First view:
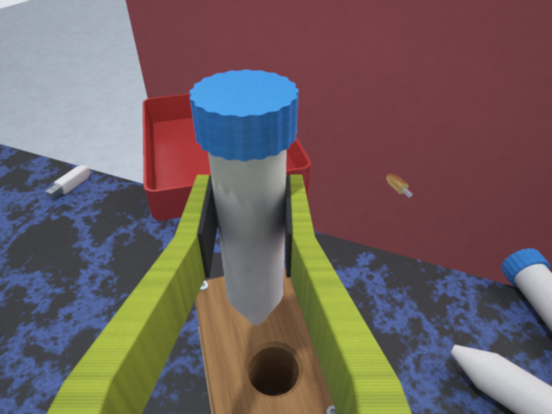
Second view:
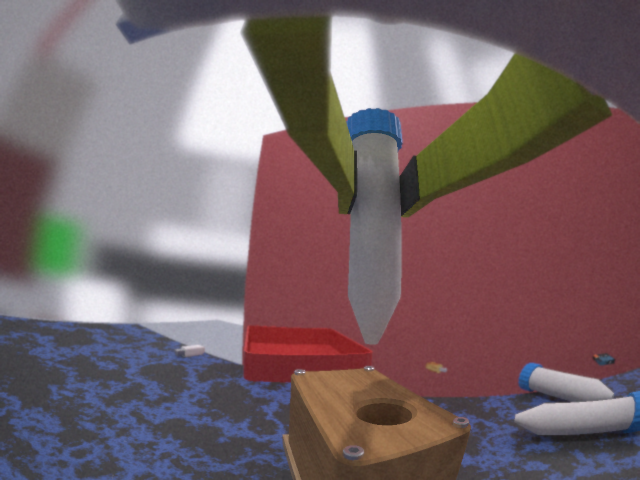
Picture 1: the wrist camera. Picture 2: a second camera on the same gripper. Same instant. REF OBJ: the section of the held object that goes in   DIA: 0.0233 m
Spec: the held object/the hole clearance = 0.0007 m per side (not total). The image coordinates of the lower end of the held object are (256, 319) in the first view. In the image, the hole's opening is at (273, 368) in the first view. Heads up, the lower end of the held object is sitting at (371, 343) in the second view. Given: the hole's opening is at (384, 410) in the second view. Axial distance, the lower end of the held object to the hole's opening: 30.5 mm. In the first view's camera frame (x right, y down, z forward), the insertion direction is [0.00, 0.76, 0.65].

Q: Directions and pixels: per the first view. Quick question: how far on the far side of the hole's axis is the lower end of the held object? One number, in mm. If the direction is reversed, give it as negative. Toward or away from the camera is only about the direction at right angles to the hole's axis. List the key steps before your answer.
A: The first view: tip at (256, 319), hole at (273, 368)
The second view: tip at (371, 343), hole at (384, 410)
Let g be the gap along the axis, d the offset away from the first view's camera, and s the offset to the right in the first view
s ≈ -7.1 mm
In the first view it looks 20.1 mm out along the axis: 0.46 g + 0.89 d + 0.03 s = 20.1
In the second view it looks 29.4 mm out along the axis: 0.9 g + 0.42 d + 0.14 s = 29.4
Solving: g = 30.5 mm, d = 7.1 mm
Final answer: 7.1
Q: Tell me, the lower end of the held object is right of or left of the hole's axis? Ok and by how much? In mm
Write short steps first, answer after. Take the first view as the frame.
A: Tip at (256, 319), hole at (273, 368)
Gap along the axis ≈ 30.5 mm
Pushed straight in, it lands at (258, 355)
Its miss has a component of 14.6 px left
Scale that way ≈ 2.05 px/mm
Offset = 14.6 / 2.05 = 7.1 mm
Final answer: 7.1 mm left
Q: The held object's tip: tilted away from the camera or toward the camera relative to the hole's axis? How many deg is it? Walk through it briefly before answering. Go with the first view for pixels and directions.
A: Tip at (256, 319)
50 mm back along its center line: (252, 240)
If it were straight, that would be at (252, 240)
The difference has a component of 0.0 px away from the camera
At about 1.97 px/mm, that's 0.0 / 1.97 = 0.0 mm
Its back end leans asin(0.0 / 50) = 0° that way
Final answer: 0 degrees
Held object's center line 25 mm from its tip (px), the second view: (374, 287)
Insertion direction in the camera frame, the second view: [-0.05, 0.97, -0.22]
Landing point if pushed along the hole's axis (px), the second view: (365, 404)
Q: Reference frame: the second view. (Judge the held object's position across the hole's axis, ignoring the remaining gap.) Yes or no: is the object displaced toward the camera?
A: No
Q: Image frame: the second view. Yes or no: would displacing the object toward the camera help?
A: Yes
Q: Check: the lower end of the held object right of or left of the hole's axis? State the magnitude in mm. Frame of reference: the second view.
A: 8.8 mm left
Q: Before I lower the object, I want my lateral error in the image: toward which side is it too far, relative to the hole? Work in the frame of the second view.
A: The left.
